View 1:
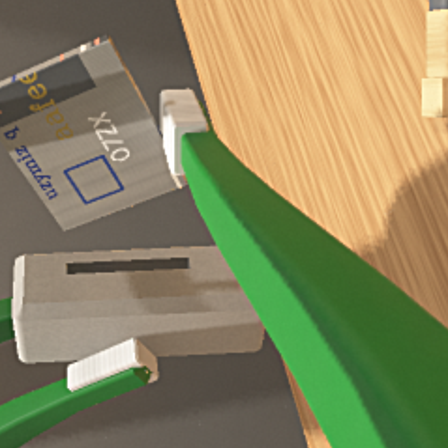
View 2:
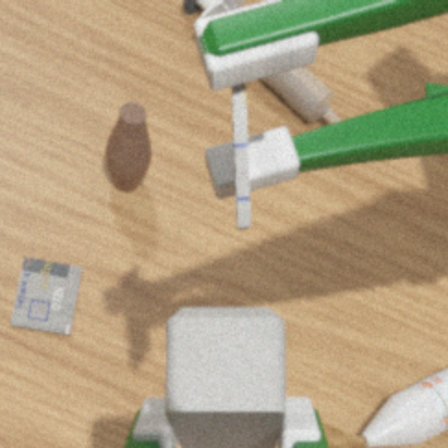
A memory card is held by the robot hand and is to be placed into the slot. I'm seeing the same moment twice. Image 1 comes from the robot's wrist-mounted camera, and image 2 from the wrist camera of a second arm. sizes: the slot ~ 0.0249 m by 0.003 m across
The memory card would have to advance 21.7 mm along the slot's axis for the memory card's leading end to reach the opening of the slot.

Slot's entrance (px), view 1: (128, 265)
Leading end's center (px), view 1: (124, 205)
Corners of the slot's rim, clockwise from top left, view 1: (66, 263), (188, 257), (190, 268), (66, 274)
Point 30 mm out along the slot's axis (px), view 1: (127, 151)
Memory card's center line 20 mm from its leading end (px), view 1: (73, 123)
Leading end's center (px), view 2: (243, 228)
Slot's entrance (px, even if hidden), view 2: (215, 348)
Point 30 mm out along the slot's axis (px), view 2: (216, 187)
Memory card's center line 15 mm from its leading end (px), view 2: (239, 138)
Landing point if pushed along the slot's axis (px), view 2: (243, 346)
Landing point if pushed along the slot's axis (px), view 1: (125, 284)
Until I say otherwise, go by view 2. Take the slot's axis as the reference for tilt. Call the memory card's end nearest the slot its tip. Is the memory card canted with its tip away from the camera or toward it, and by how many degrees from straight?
Tip away from the camera, 24°
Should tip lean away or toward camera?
toward
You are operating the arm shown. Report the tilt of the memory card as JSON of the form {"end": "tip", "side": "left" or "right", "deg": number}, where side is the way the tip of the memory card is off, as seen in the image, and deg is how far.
{"end": "tip", "side": "right", "deg": 3}
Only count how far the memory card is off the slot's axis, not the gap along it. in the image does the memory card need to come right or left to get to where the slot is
left
